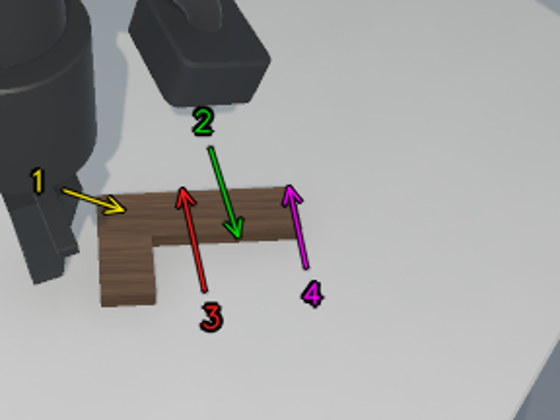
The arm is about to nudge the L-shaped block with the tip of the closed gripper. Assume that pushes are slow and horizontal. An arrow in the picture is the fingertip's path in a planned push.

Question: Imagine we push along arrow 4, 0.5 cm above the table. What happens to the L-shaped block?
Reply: It slides, and turns counterclockwise by about 25° (seen from above).
